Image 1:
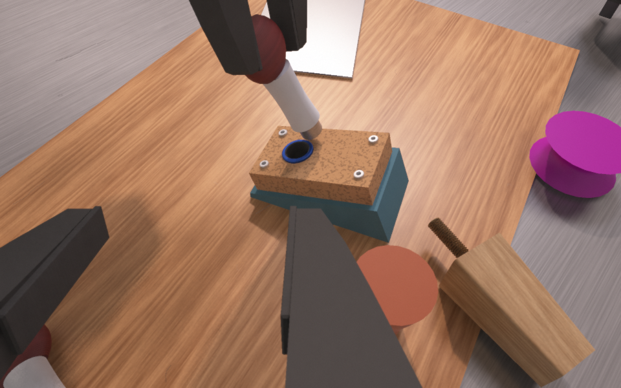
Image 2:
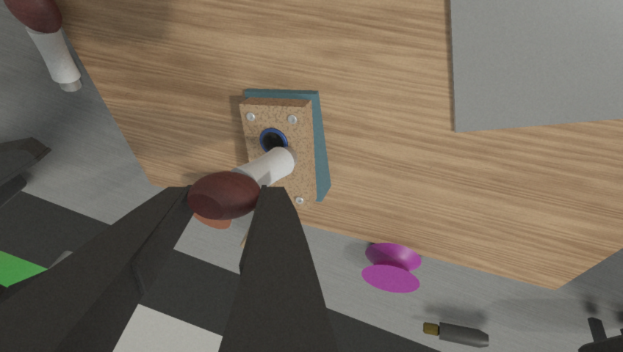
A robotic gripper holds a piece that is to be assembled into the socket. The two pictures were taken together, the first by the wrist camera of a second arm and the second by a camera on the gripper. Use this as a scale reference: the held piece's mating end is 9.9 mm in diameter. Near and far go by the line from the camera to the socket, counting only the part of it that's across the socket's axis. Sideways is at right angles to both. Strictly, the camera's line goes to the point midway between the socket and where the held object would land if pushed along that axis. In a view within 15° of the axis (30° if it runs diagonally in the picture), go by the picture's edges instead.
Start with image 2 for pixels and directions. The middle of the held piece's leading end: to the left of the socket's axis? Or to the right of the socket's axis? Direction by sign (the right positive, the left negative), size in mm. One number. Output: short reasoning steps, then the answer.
Tip at (288, 156), socket at (272, 142)
Gap along the axis ≈ 3.2 mm
Pushed straight in, it lands at (291, 153)
Its miss has a component of 20.8 px to the right
Scale that way ≈ 2.14 px/mm
Offset = 20.8 / 2.14 = 9.7 mm
Final answer: 9.7
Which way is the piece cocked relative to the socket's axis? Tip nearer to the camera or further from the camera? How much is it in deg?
further, 2°
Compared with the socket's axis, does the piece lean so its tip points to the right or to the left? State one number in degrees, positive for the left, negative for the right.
-11
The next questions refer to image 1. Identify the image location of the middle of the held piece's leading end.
(312, 131)
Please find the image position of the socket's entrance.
(297, 149)
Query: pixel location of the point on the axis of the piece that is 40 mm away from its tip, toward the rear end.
(267, 60)
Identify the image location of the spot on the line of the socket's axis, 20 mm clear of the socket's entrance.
(283, 113)
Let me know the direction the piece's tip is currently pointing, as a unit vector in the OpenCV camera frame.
[0.42, 0.57, 0.71]
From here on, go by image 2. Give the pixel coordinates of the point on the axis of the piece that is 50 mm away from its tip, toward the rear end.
(214, 201)
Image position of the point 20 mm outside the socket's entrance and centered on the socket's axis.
(253, 162)
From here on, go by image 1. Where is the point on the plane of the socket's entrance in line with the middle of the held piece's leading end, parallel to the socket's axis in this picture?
(314, 137)
